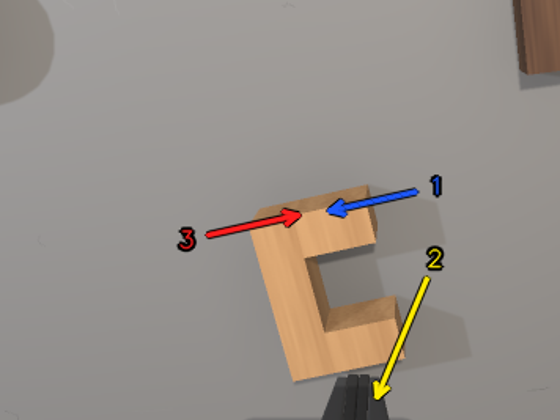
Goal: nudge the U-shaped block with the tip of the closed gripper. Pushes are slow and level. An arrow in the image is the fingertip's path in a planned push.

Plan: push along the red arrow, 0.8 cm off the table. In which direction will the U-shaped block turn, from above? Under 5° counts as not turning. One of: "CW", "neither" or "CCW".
CW
